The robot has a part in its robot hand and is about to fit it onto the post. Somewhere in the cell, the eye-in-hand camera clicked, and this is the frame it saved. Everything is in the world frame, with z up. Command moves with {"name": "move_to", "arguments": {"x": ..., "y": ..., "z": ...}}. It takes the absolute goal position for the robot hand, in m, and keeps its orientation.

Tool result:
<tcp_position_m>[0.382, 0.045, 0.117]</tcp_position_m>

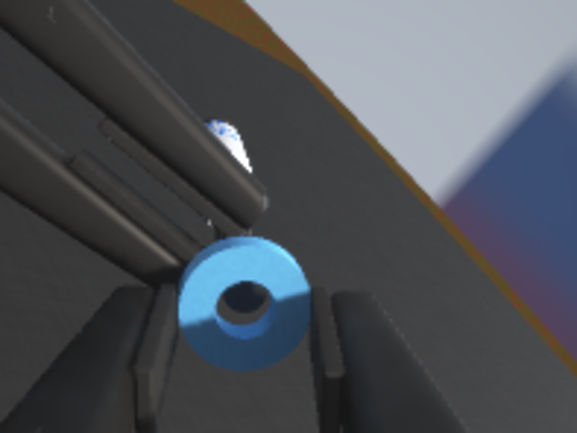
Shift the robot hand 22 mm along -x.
{"name": "move_to", "arguments": {"x": 0.360, "y": 0.045, "z": 0.117}}
